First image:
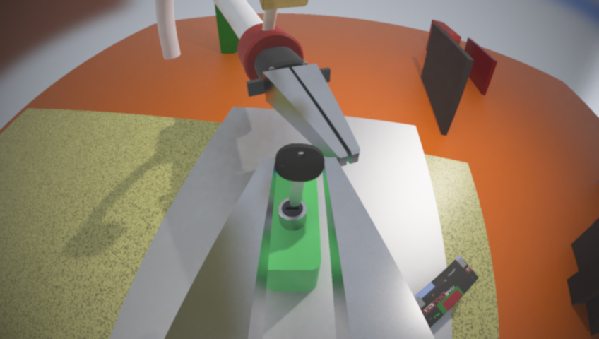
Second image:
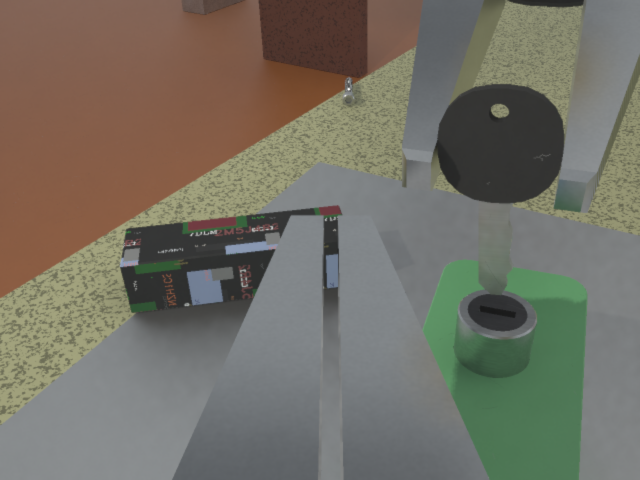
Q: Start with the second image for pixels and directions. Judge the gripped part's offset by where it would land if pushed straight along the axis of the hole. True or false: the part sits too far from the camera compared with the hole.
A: True
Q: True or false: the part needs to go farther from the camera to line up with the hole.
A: False
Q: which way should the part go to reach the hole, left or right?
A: right
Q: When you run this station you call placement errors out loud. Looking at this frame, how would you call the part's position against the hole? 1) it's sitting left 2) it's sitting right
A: 1
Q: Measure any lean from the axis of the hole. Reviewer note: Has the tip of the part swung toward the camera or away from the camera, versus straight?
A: The tip has swung 2° toward the camera.
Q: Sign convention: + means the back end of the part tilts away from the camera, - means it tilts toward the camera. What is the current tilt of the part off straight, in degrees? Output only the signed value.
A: +2
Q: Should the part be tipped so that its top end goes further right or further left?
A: right
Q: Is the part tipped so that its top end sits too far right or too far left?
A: left
